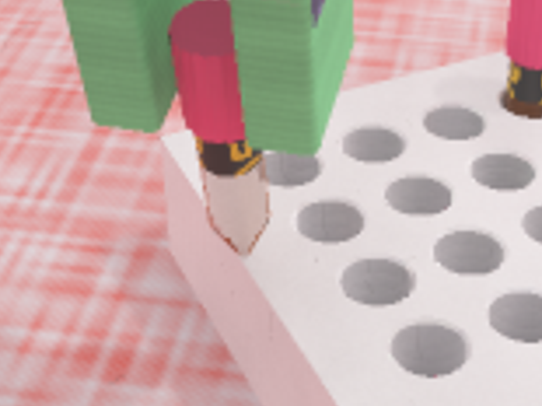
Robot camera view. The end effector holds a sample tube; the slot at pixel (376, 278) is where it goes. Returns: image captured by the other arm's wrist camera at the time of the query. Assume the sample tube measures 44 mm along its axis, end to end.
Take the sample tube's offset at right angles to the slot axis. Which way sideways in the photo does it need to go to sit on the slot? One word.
right
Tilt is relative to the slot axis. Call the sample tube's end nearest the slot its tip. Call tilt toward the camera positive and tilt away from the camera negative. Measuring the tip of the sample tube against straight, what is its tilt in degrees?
-11°
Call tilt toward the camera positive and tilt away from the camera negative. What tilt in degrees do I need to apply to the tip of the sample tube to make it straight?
+11°
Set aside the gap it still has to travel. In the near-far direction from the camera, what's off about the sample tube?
It's too far from the camera.
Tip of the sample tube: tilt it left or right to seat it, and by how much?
Left by 3°
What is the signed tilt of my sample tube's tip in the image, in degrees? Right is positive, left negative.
3°
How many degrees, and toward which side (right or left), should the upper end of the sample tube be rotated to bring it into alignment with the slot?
3° to the right
